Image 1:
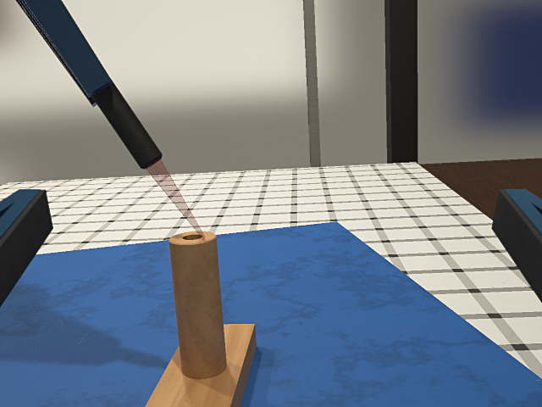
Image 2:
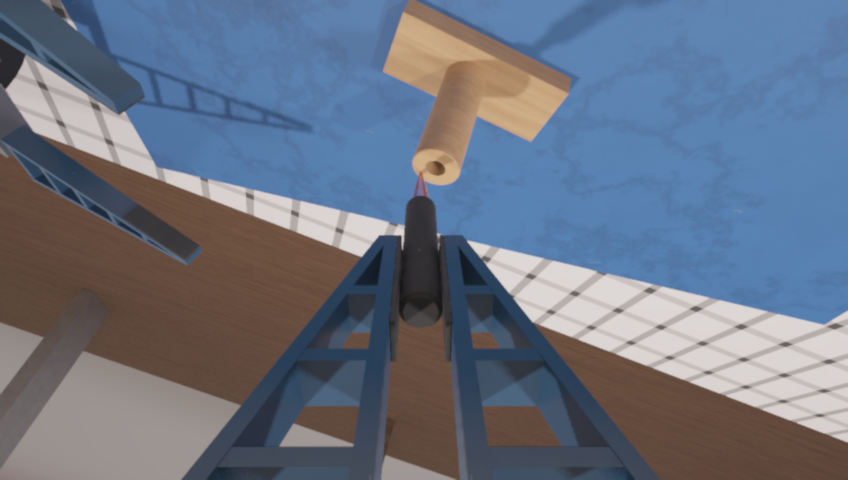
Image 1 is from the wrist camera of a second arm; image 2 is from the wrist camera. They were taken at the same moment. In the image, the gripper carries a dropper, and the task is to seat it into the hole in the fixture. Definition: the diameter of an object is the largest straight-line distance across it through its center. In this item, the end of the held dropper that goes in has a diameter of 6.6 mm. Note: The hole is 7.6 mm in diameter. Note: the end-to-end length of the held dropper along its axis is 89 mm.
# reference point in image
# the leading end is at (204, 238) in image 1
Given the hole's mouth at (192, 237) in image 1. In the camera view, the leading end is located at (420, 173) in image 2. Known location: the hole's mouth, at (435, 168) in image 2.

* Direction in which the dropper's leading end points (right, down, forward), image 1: [0.55, 0.83, 0.07]
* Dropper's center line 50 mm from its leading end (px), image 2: (420, 231)
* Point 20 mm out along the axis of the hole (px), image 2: (421, 209)
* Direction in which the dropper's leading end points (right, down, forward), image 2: [0.00, -0.45, 0.89]
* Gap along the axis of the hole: 0 mm
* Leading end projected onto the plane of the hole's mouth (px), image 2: (421, 172)
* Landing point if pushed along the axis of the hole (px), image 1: (204, 239)

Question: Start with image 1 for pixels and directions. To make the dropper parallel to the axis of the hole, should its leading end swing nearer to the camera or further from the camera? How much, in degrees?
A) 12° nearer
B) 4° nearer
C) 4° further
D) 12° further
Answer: D

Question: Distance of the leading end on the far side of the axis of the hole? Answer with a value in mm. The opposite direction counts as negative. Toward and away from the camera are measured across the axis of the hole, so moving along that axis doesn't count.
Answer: -5

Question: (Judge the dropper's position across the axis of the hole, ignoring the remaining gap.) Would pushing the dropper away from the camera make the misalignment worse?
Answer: No

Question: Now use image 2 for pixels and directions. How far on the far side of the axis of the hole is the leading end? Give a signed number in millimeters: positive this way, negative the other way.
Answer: +5
